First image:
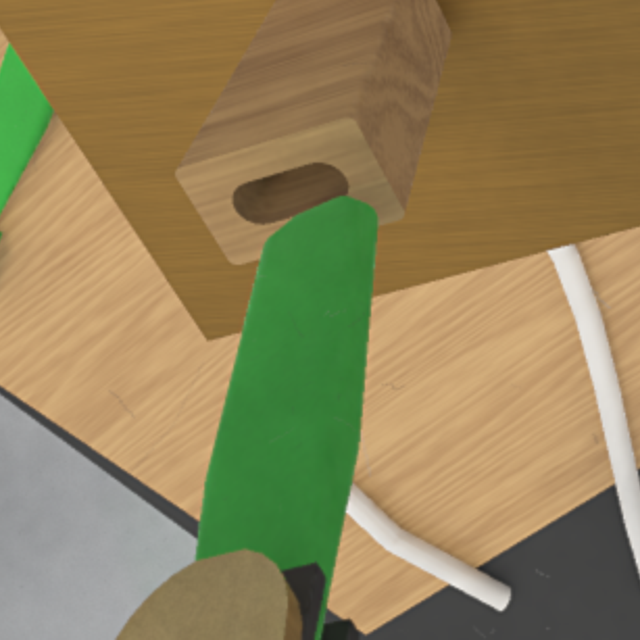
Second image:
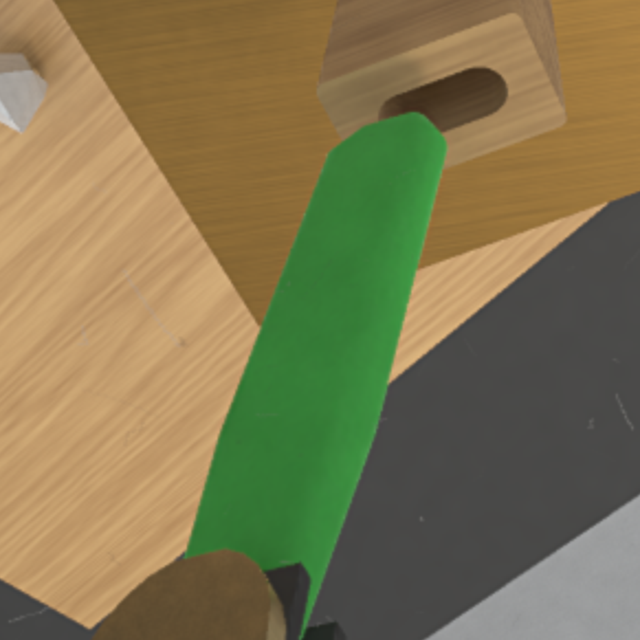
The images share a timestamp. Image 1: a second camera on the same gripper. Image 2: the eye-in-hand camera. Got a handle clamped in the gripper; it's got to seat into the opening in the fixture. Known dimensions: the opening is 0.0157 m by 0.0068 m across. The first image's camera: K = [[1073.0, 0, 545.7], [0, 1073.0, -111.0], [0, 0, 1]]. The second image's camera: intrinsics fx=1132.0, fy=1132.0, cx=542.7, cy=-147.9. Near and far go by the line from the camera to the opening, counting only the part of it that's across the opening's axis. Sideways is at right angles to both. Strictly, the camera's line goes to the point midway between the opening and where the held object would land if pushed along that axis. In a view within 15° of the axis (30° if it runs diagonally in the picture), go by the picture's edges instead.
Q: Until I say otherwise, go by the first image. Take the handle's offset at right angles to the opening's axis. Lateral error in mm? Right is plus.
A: 4.9 mm
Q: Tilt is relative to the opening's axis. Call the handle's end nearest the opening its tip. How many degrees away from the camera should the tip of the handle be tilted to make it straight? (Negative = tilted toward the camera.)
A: -9°
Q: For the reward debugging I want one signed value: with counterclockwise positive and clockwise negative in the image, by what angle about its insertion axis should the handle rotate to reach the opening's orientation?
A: -2°
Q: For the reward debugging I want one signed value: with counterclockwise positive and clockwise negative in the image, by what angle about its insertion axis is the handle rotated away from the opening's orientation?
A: 2°
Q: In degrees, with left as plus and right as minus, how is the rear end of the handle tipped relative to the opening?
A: -6°
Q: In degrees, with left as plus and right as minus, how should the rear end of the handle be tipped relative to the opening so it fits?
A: +6°
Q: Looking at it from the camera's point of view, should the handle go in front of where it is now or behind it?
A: behind
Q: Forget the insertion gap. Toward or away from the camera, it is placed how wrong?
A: Too much toward the camera
